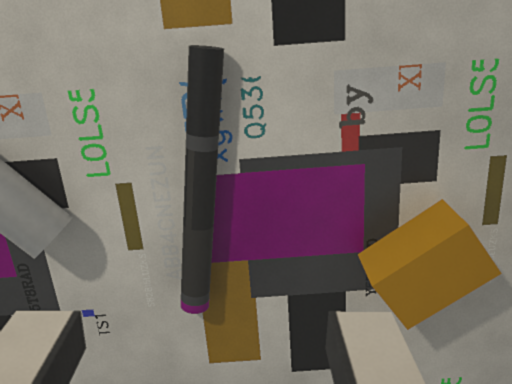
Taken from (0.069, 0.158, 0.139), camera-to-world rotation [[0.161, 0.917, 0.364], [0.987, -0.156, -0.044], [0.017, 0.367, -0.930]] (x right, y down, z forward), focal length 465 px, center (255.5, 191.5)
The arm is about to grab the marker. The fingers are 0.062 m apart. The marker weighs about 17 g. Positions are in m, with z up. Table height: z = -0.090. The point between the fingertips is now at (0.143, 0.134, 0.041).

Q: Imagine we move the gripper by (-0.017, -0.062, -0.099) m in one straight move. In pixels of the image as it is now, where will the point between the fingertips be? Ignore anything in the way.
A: (79, 175)

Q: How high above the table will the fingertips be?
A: 0.033 m

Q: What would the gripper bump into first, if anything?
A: Nothing

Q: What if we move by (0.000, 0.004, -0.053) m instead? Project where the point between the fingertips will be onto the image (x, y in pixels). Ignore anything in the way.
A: (229, 233)
